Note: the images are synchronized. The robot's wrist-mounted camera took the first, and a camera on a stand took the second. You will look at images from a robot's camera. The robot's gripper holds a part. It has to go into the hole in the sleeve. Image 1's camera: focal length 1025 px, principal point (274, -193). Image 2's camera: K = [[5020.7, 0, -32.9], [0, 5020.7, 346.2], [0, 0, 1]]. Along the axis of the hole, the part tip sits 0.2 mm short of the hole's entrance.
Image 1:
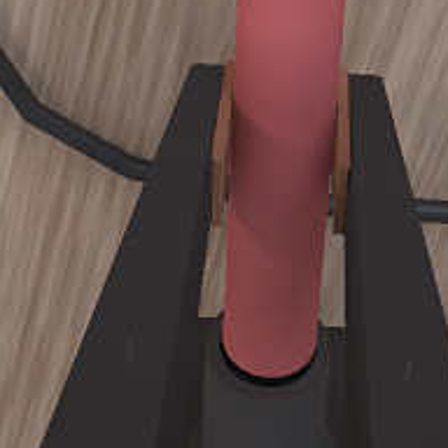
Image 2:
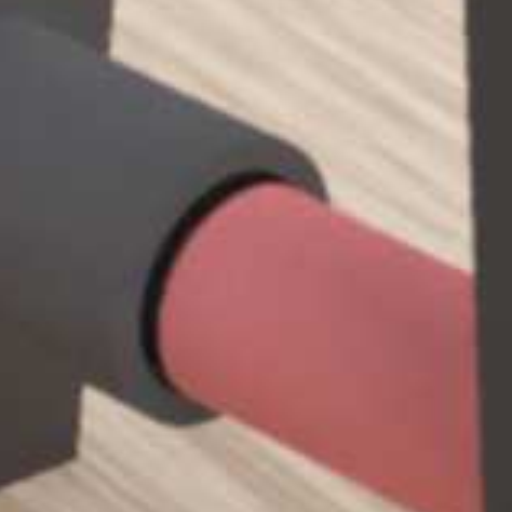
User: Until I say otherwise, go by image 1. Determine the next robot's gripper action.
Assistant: It's lined up and straight, so push it straight in.
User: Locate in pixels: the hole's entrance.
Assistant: (268, 344)
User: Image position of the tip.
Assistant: (269, 343)
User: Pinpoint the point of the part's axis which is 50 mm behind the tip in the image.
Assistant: (290, 6)
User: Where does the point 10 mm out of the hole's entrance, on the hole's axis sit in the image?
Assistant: (271, 284)
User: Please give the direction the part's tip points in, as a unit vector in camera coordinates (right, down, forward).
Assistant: [-0.05, 0.93, 0.35]
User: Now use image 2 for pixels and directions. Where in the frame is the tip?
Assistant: (225, 285)
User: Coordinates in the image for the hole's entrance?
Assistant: (225, 283)
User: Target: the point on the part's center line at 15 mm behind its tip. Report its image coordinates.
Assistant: (439, 392)
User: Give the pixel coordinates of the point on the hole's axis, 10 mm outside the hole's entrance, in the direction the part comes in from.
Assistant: (366, 353)
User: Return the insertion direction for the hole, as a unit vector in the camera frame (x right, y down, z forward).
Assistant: [-0.68, -0.36, 0.64]
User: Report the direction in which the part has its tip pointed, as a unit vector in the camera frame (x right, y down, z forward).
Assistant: [-0.68, -0.36, 0.64]
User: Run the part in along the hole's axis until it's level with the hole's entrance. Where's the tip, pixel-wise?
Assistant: (223, 284)
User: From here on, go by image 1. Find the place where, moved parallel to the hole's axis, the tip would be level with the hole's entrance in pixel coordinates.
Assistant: (269, 344)
